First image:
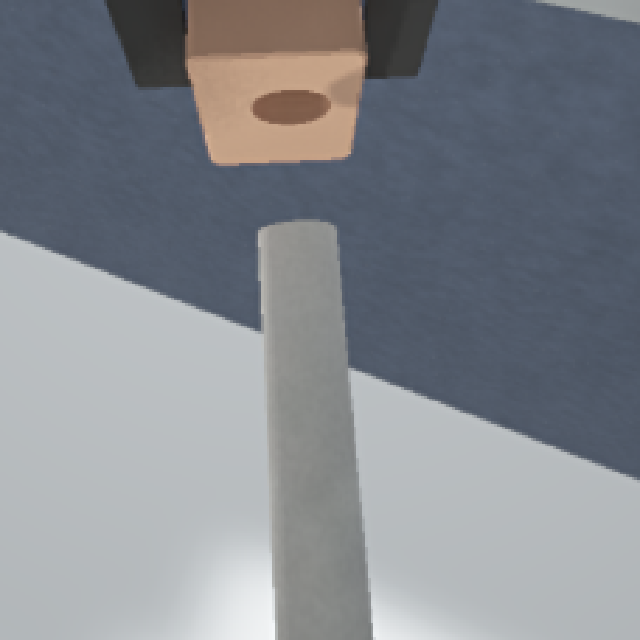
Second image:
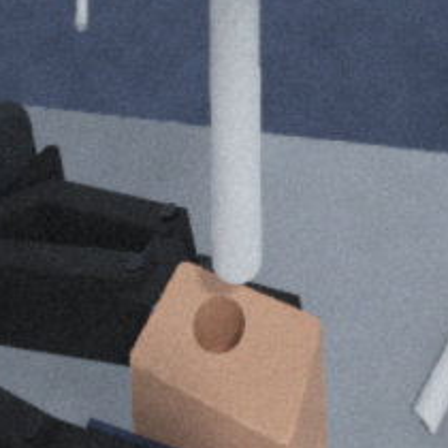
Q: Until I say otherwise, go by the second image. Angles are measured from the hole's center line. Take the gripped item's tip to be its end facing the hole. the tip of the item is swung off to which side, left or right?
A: left
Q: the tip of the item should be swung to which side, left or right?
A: right
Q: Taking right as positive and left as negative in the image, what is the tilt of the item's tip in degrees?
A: -2°
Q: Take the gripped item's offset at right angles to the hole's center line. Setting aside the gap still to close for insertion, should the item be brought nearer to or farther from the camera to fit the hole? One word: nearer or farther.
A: farther
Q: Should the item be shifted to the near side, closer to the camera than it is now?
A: No
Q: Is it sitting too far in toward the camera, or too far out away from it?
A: Too far in toward the camera
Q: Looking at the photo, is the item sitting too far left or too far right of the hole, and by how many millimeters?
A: Too far right, 4 mm
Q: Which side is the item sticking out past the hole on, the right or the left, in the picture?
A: right
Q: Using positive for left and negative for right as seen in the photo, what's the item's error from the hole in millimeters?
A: -4 mm
